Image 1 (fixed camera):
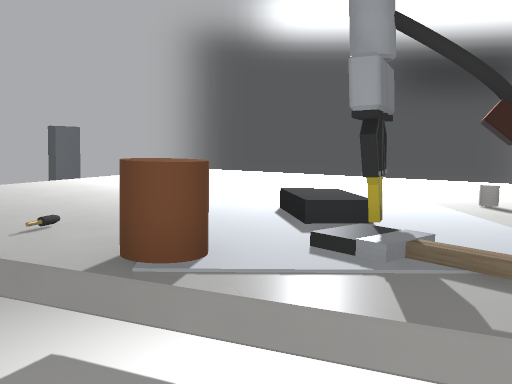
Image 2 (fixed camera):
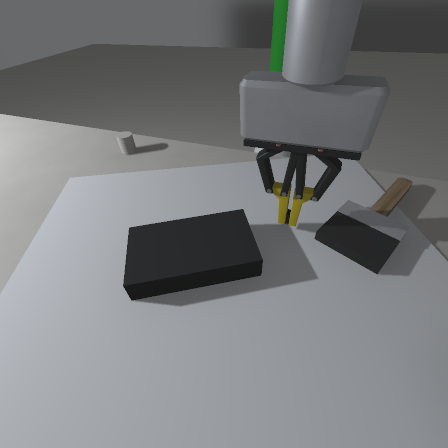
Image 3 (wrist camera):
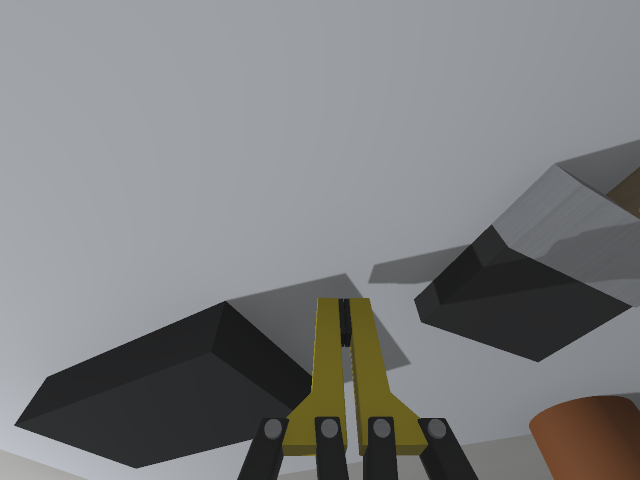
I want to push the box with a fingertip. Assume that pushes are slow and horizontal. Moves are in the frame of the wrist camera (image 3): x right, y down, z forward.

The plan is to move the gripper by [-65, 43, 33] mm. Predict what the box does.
It slides along with almost no turn.
